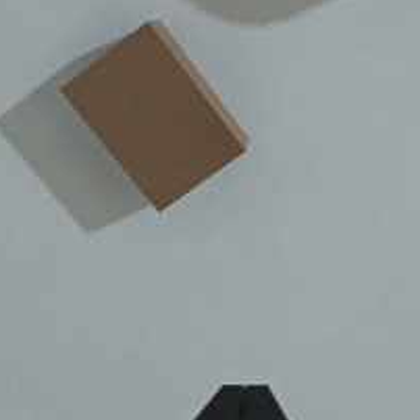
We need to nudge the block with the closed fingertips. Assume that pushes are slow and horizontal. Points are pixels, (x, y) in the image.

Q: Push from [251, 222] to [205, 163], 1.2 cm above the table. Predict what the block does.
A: It slides along with almost no turn.
